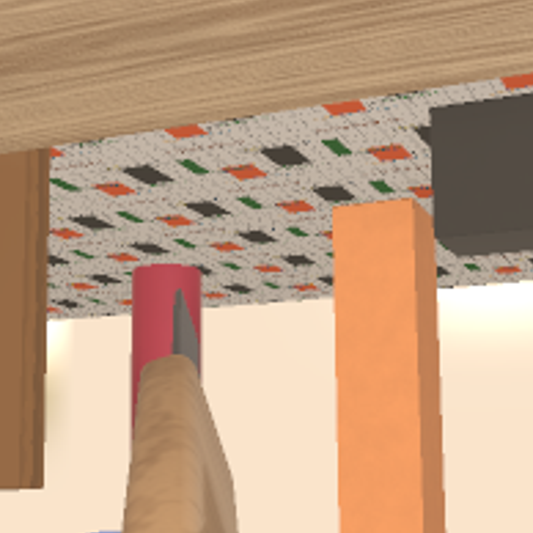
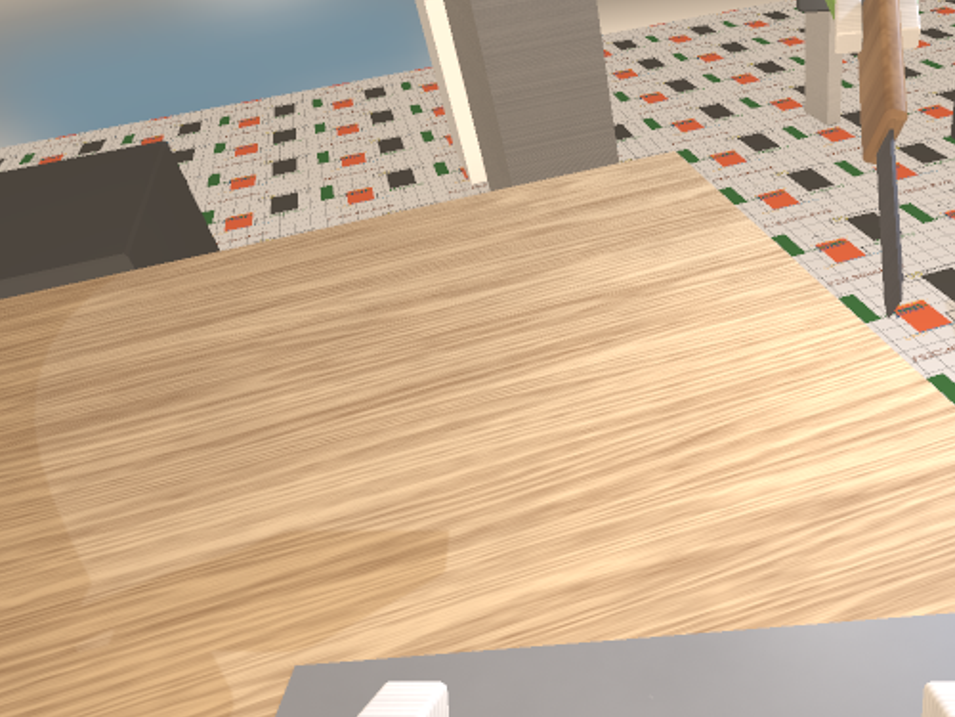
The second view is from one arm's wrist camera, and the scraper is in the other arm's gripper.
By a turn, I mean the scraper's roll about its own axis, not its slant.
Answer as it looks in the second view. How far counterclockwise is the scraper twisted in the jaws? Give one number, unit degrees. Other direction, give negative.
-18
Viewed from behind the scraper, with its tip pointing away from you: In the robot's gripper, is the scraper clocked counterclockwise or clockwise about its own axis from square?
Counterclockwise
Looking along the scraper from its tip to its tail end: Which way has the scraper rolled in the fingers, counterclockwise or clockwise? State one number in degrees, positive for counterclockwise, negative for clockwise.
-18
